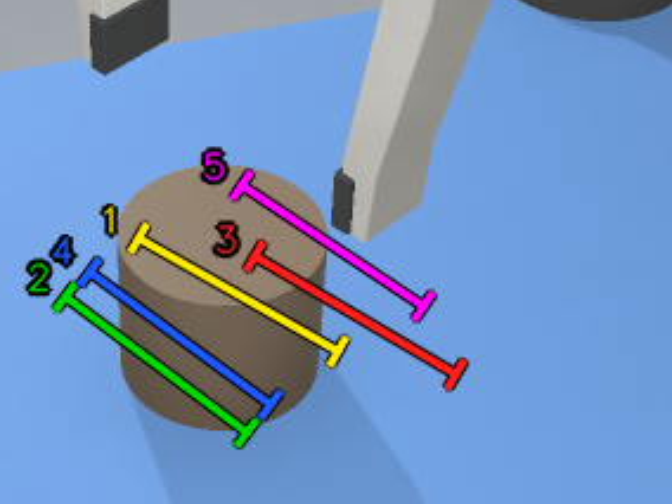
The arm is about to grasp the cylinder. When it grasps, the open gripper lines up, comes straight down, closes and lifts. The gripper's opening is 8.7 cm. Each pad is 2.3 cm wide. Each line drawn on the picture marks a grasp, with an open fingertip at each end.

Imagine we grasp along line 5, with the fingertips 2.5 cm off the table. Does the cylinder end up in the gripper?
No
